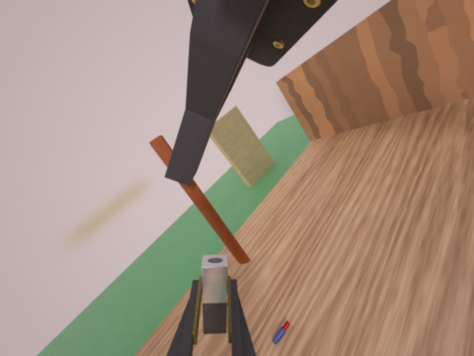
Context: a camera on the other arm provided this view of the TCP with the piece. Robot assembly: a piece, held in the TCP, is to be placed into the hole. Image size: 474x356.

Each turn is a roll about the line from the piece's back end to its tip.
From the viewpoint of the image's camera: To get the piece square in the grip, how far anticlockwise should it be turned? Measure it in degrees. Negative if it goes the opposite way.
29
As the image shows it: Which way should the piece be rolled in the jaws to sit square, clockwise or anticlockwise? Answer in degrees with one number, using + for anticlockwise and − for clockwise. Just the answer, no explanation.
29
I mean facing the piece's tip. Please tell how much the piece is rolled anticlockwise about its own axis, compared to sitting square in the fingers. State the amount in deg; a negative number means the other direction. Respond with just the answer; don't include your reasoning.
29
